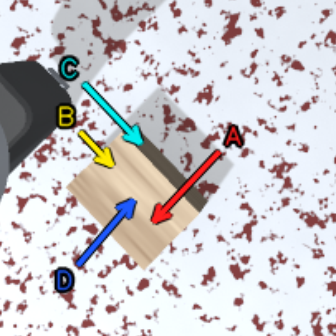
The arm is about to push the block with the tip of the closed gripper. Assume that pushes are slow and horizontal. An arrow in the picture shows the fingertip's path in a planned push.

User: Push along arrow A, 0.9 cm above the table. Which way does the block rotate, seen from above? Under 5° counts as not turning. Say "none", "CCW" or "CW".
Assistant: CW
